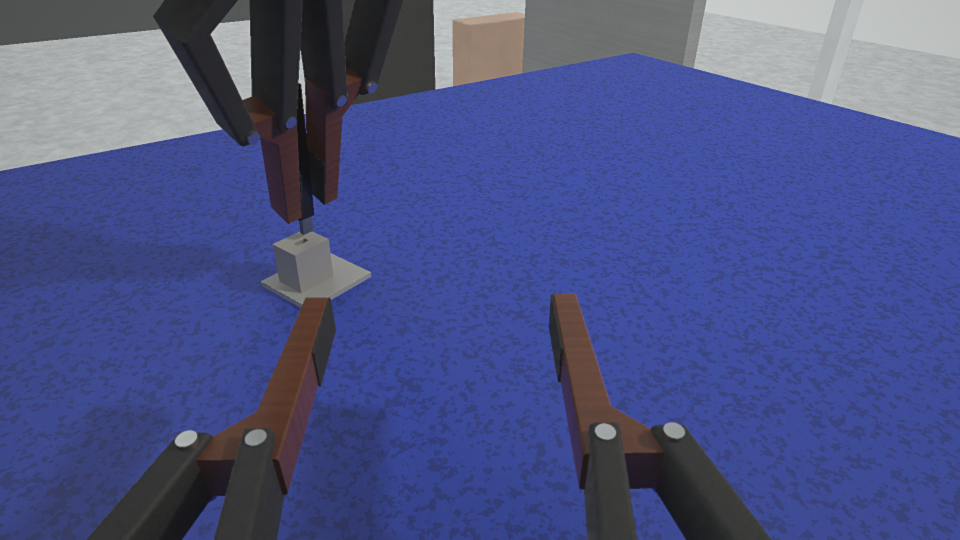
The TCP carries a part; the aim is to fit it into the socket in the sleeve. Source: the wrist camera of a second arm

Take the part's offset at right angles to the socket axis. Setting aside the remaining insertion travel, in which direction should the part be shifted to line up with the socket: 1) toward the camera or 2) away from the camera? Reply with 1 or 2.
1
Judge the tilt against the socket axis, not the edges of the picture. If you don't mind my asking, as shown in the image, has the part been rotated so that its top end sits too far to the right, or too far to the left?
Its top end sits 2° too far to the right.
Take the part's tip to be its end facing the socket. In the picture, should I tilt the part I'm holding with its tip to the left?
No
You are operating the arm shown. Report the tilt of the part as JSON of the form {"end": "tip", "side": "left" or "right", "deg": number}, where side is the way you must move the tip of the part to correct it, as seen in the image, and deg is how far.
{"end": "tip", "side": "right", "deg": 2}
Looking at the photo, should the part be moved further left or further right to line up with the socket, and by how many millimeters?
Further left, 3 mm
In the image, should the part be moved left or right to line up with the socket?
Left
